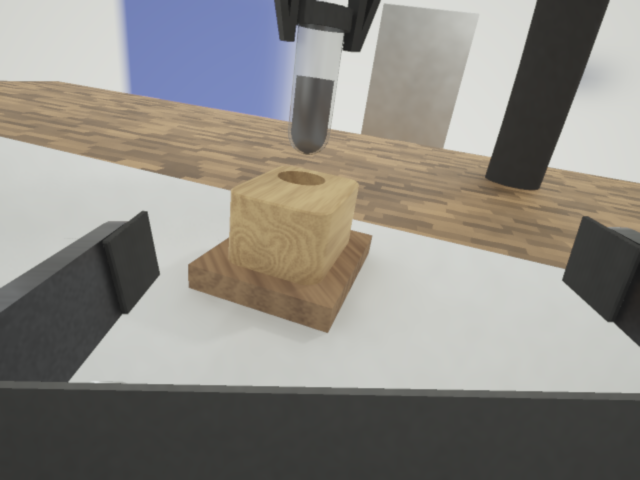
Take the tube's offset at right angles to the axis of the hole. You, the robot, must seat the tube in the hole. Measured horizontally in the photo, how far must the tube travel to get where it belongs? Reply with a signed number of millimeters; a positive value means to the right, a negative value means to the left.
-1.1 mm

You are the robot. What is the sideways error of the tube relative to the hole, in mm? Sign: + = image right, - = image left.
+1.1 mm
